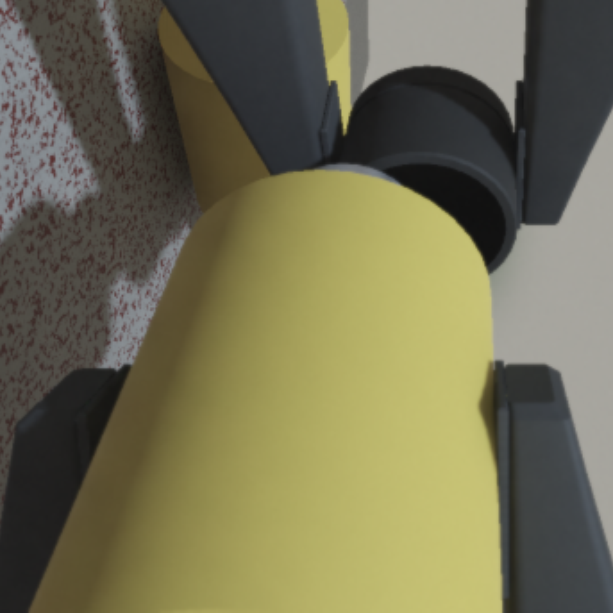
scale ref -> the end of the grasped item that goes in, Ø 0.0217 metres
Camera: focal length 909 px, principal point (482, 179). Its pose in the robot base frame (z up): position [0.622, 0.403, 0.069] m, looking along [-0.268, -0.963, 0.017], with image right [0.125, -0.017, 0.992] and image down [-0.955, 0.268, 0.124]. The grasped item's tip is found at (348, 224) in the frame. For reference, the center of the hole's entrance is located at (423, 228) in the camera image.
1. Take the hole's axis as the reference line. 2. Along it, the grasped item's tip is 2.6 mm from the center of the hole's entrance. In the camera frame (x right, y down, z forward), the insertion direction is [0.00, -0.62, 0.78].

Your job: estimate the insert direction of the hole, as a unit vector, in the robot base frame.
[0.39, -0.92, -0.06]
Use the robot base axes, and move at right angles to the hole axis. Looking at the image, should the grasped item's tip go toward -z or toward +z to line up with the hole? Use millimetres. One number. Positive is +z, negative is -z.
11
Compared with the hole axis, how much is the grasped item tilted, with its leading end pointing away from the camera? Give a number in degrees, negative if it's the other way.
5
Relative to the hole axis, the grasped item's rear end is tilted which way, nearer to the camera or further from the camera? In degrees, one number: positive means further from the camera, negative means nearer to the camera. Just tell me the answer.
-5
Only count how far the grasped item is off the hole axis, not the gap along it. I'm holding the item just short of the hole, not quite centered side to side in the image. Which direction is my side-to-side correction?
Rightward.
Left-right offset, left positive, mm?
11 mm
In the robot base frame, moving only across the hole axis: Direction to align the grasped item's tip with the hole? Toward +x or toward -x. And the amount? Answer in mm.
2 mm -x
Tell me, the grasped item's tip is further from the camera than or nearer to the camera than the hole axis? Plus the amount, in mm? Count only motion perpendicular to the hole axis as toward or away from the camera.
2 mm nearer
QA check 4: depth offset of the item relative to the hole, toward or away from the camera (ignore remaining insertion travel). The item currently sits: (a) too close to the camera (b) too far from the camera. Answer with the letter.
a
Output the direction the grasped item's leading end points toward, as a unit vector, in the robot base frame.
[0.31, -0.95, -0.07]
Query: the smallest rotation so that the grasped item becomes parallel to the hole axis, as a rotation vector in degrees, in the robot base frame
[0, 0, 5]
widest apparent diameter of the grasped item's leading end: 146 px
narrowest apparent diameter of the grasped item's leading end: 115 px
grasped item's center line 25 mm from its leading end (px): (326, 349)
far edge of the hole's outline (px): (414, 286)
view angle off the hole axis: 42°
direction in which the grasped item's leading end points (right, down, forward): [-0.02, -0.56, 0.83]
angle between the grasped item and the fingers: 68°
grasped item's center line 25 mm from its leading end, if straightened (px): (324, 361)
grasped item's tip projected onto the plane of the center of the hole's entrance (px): (350, 212)
